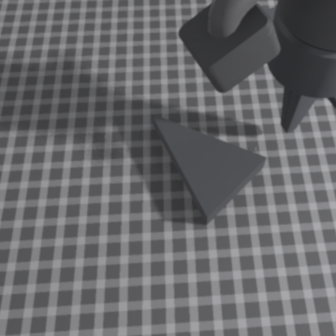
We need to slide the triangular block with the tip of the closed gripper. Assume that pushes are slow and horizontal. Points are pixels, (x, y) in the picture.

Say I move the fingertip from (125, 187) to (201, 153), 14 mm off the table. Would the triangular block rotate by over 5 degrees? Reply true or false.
true
